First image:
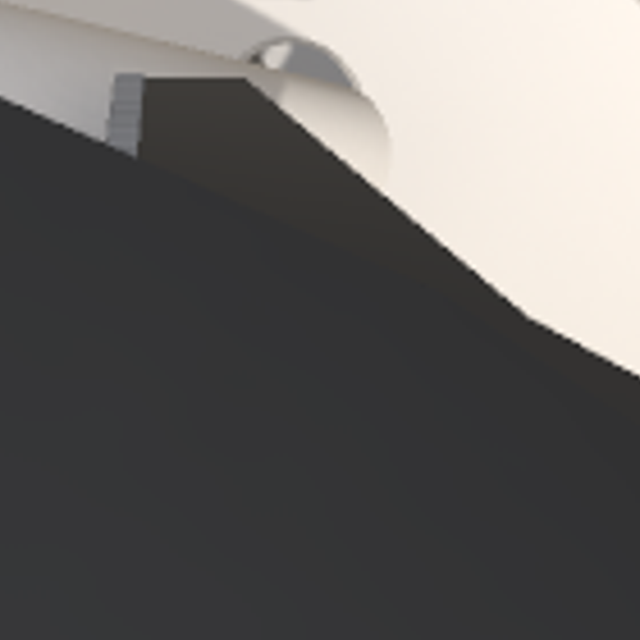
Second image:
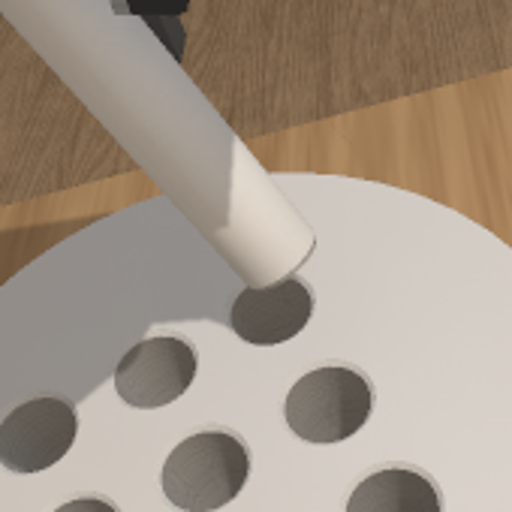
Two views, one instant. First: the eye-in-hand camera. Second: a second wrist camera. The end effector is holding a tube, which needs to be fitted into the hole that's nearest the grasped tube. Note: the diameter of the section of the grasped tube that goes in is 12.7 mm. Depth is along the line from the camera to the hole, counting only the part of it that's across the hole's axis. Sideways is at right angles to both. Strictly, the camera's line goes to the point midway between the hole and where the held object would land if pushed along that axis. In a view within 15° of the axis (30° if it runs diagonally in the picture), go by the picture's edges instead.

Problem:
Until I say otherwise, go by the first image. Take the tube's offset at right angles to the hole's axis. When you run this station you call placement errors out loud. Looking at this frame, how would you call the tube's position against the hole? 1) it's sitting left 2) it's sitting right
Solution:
2

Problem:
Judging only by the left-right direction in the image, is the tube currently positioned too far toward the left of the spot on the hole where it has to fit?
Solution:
No

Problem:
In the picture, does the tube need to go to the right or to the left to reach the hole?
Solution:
It needs to go to the left.

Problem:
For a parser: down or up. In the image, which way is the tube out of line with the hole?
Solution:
down

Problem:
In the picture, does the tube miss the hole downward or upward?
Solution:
It misses downward in the picture.

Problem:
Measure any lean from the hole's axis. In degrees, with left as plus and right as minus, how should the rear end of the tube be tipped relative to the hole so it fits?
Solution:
-26°

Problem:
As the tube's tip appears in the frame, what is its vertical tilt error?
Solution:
Tip tilted down

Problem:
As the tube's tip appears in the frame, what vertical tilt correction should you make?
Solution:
Tip tilted up
